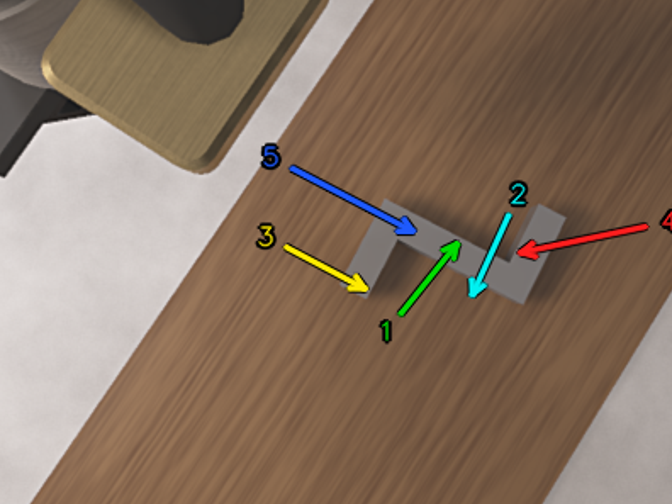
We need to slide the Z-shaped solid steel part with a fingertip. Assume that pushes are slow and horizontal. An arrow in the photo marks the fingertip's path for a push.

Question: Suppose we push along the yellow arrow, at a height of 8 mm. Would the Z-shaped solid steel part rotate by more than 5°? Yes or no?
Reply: Yes
